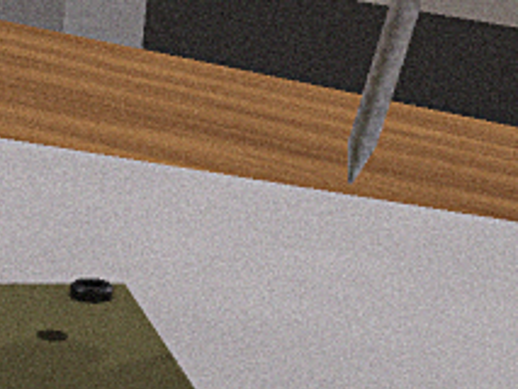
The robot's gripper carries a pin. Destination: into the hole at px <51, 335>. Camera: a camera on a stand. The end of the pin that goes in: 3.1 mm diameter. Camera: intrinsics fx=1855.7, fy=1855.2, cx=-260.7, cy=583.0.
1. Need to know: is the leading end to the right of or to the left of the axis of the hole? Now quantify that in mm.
right, 31 mm
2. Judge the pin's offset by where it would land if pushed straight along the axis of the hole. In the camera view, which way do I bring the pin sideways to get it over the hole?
To the left
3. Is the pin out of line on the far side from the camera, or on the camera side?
On the far side from the camera, 12 mm.
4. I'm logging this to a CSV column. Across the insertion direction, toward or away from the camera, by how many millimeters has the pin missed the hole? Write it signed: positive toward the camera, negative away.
-12
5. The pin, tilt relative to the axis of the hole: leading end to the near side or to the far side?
far side
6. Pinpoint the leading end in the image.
(349, 183)
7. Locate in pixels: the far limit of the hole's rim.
(53, 330)
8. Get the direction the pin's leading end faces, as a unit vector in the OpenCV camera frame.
[-0.11, 0.83, 0.55]
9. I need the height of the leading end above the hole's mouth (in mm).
17 mm
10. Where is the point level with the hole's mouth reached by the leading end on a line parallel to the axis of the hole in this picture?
(328, 323)
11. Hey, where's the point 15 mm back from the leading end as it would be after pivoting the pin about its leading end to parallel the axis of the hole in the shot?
(370, 48)
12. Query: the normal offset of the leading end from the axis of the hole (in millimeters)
33 mm
